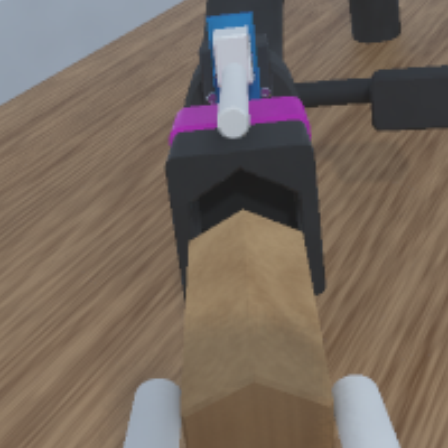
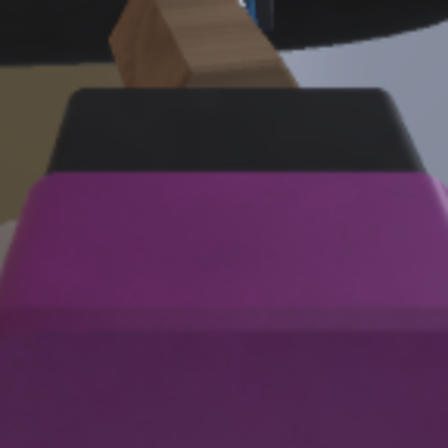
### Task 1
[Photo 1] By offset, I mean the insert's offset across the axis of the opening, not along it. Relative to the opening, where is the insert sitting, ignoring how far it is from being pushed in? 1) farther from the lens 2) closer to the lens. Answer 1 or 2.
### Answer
2

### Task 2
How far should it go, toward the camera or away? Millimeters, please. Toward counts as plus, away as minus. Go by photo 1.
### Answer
-2.4 mm

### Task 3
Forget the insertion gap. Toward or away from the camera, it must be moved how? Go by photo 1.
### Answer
Away from the camera

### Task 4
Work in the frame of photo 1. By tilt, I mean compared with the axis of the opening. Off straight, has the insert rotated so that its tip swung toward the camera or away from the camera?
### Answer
Toward the camera
